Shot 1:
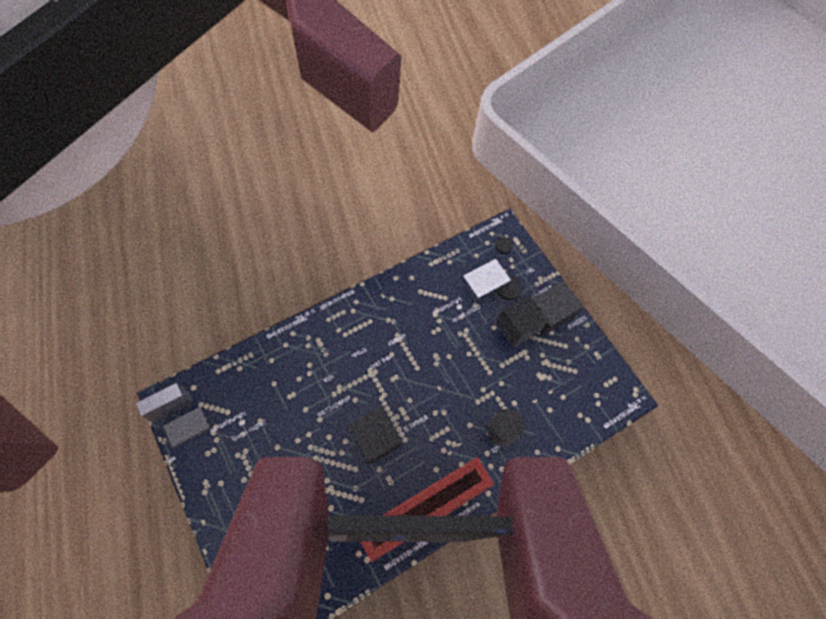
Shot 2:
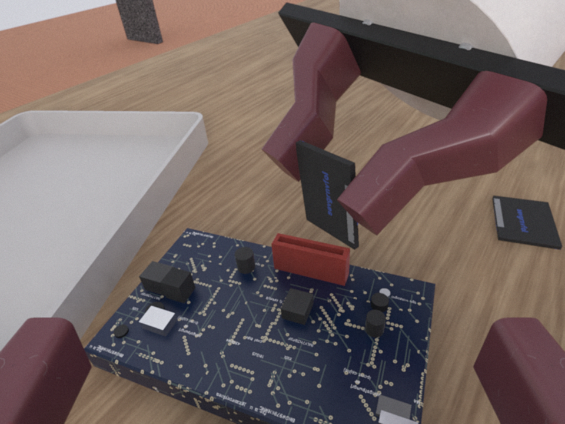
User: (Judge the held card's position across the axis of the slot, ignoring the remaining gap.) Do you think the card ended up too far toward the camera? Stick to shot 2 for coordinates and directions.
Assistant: Yes
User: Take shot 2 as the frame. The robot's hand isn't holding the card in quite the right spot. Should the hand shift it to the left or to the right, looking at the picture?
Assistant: It should shift it to the left.
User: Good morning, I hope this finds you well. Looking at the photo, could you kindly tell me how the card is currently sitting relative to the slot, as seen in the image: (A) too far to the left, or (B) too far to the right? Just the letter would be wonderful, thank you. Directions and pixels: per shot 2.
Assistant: B
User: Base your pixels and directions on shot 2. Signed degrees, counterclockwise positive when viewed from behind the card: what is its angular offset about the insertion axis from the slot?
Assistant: -30.4
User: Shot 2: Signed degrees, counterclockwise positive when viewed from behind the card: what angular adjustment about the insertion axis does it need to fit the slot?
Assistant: +30.4
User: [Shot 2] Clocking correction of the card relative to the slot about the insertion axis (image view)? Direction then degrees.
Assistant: CCW 30.4 deg
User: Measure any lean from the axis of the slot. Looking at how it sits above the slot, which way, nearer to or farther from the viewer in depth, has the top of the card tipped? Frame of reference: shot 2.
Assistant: Away from the viewer
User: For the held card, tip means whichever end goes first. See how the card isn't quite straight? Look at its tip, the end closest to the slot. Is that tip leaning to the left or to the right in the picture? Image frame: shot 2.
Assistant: Right
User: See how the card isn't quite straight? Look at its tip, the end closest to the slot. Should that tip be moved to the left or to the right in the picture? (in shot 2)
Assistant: Left
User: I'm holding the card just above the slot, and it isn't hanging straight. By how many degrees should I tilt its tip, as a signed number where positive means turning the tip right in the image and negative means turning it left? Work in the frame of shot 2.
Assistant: -5.0°
